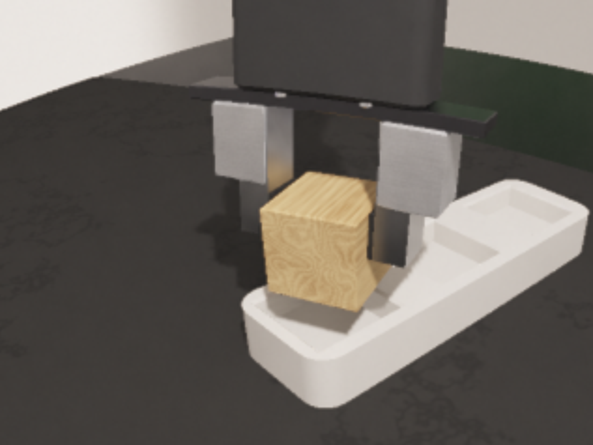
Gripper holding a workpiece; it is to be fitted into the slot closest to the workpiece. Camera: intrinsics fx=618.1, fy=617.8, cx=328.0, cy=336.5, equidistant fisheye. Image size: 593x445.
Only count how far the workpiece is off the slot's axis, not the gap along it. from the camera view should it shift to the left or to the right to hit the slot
to the left

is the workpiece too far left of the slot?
no

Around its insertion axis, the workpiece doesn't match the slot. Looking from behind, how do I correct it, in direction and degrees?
Clockwise by 25°

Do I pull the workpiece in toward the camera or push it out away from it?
Pull it in toward the camera, 2.6 mm.

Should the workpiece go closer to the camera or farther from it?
Closer

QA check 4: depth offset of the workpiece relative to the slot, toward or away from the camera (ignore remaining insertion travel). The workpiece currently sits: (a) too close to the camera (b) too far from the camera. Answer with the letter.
b
